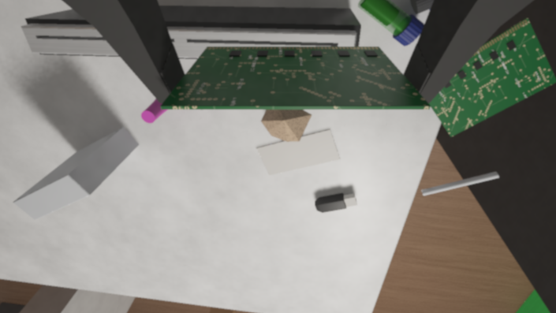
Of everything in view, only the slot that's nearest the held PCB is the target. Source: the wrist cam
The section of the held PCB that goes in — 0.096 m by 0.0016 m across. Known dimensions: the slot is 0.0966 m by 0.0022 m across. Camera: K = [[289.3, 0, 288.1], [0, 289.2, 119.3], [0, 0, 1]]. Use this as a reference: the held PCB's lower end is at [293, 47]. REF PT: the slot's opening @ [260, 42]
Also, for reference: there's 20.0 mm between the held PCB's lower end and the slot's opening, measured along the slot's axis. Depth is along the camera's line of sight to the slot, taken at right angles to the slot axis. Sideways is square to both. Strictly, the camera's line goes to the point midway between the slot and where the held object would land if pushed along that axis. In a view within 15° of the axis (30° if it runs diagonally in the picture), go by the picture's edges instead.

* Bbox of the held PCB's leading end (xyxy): [211, 46, 374, 49]
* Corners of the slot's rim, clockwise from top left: [189, 39], [335, 42], [334, 46], [189, 42]
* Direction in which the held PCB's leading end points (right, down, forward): [0.00, -0.52, 0.85]
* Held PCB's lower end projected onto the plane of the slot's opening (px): [295, 39]
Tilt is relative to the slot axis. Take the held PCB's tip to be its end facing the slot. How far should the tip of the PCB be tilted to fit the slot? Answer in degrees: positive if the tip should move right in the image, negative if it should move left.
+6°
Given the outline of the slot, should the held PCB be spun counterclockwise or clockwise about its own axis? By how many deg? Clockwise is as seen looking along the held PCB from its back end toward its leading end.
0 degrees
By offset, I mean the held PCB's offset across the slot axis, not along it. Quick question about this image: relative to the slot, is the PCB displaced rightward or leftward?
It's displaced rightward.
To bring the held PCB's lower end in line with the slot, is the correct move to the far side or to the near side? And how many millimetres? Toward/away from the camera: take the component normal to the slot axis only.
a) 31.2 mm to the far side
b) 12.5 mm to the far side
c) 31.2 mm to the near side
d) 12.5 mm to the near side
b
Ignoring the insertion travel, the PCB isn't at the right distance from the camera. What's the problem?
It's too close to the camera.
